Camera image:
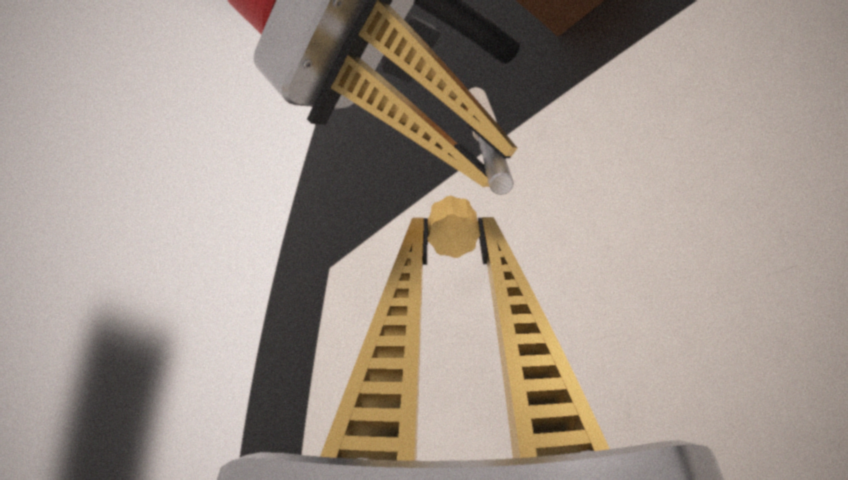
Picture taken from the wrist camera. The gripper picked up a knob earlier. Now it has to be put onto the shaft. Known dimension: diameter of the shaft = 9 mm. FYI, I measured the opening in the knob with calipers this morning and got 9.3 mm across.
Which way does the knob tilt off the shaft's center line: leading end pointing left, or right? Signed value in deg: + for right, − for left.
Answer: 0

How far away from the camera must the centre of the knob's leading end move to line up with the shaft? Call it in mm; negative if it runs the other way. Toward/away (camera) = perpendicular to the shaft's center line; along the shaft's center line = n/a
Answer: -9.8

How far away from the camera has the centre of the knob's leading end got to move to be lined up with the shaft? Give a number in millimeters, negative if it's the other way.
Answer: -9.8
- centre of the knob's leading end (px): (452, 216)
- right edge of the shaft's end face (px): (512, 183)
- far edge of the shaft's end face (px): (502, 193)
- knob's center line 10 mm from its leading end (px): (453, 231)
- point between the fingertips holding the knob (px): (452, 223)
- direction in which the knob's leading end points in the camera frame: [0.02, -0.56, 0.83]
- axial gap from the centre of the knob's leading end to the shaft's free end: 0.2 mm
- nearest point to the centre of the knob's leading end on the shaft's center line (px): (501, 185)
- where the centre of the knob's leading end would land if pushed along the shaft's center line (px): (452, 216)
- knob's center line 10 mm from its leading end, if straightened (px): (453, 231)
